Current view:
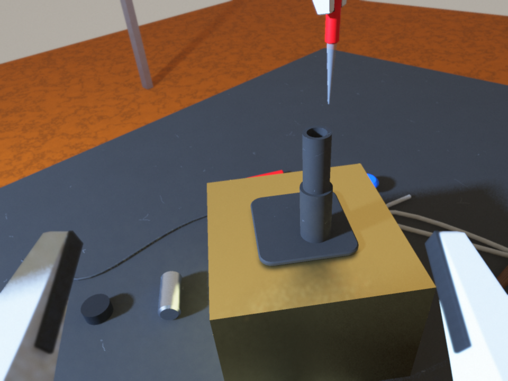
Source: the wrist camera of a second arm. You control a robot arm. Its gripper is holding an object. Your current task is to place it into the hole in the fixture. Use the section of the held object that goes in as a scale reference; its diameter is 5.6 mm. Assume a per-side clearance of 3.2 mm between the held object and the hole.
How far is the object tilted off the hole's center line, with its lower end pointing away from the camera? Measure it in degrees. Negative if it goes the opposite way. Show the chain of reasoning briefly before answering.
Lower end at (328, 103)
50 mm back along its center line: (333, 18)
If it were straight, that would be at (331, 18)
The difference has a component of 0.2 px closer to the camera
At about 0.47 px/mm, that's 0.2 / 0.47 = 0.4 mm
Its top leans asin(0.4 / 50) = 0° that way
=> 0
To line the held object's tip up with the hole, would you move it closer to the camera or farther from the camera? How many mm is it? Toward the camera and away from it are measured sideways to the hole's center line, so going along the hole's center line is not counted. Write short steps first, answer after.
Lower end at (328, 103), hole at (317, 132)
Gap along the axis ≈ 3.4 mm
Pushed straight in, it lands at (328, 108)
Its miss has a component of 23.7 px farther from the camera
Scale that way ≈ 0.76 px/mm
Offset = 23.7 / 0.76 = 31.2 mm
=> 31.2 mm closer
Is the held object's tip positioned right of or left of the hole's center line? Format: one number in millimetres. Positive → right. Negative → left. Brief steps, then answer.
Lower end at (328, 103), hole at (317, 132)
Gap along the axis ≈ 3.4 mm
Pushed straight in, it lands at (328, 108)
Its miss has a component of 11.0 px right
Scale that way ≈ 1.69 px/mm
Offset = 11.0 / 1.69 = 6.5 mm
=> 6.5
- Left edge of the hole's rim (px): (306, 132)
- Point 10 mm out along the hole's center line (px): (317, 116)
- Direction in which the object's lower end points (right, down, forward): [0.06, 0.79, 0.61]
